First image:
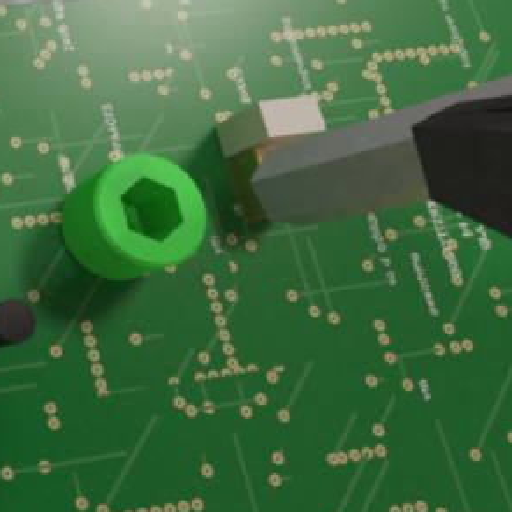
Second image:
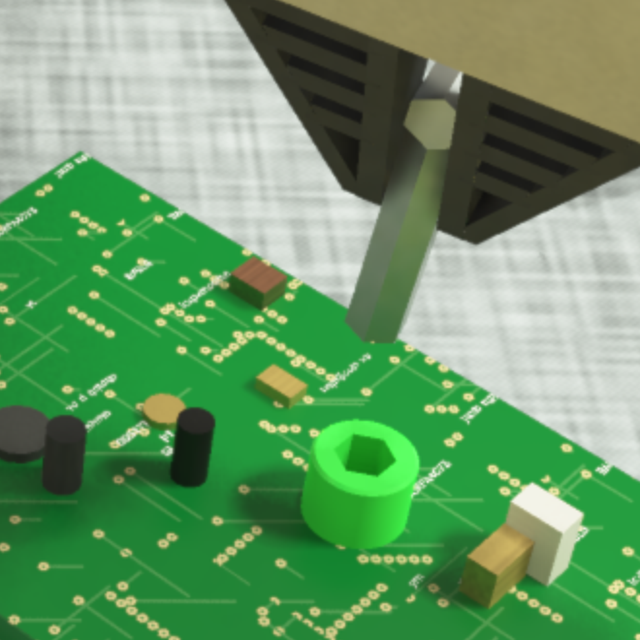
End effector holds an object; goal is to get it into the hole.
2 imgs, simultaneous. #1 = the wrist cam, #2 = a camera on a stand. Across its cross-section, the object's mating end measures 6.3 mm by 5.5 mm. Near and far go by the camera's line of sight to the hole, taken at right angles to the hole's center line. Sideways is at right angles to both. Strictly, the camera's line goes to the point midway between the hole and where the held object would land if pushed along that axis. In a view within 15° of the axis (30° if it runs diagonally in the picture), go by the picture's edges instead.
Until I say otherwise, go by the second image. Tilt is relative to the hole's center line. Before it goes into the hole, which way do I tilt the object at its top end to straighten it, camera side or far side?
Far side
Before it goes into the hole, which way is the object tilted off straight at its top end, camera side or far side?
Camera side
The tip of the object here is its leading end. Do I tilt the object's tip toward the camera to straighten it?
Yes.
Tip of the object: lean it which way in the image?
Right
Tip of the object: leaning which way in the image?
Left
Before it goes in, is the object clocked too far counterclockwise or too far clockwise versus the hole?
counterclockwise
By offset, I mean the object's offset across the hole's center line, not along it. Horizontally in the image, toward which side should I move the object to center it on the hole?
The right.
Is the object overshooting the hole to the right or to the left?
left
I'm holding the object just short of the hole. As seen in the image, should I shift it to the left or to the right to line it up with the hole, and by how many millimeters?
To the right, 2 mm
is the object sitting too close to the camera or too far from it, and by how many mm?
too close to the camera, 2 mm
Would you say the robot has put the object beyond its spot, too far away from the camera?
No
